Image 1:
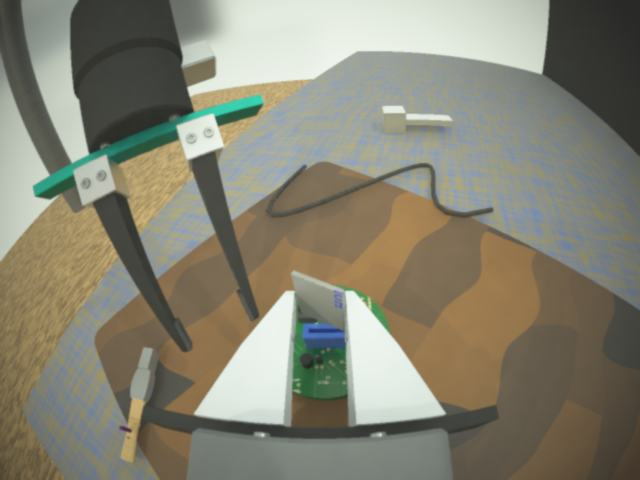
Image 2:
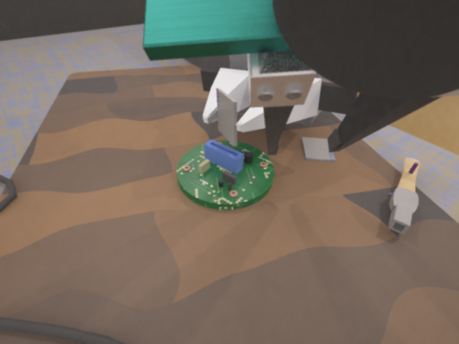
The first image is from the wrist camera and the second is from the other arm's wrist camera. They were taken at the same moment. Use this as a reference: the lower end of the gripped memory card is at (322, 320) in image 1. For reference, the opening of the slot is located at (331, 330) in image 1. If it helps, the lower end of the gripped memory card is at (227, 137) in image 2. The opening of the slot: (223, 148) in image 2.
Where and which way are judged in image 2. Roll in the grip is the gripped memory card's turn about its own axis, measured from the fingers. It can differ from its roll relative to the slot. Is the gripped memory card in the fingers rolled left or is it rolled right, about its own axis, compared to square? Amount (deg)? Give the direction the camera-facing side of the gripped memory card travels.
Left, 28°

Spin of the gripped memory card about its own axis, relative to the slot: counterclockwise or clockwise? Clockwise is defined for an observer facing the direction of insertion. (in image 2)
Clockwise

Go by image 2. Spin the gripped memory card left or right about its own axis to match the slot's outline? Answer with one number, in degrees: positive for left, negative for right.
-25

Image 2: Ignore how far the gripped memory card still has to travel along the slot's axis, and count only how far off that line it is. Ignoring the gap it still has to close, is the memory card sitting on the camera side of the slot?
Yes

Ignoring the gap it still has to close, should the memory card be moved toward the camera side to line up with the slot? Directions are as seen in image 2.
No
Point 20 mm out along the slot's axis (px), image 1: (327, 311)
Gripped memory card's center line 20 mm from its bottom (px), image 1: (319, 297)
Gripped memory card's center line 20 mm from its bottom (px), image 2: (226, 111)
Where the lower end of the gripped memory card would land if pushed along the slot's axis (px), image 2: (227, 150)
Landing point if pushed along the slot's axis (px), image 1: (325, 330)

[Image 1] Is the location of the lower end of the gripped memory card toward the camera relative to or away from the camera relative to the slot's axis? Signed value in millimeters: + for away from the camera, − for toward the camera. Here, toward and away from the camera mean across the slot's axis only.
1.1

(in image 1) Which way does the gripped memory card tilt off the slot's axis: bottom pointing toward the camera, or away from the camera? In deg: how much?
Toward, 1°
